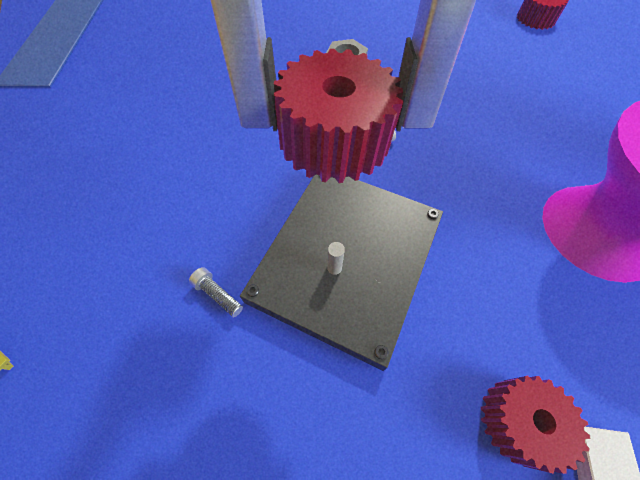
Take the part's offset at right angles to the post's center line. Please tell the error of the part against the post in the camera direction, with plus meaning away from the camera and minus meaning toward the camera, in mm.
+8 mm
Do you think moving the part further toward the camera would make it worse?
No
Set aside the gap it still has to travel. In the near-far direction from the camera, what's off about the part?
It's too far from the camera.
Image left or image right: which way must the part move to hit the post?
Image right
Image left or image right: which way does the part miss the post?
Image left
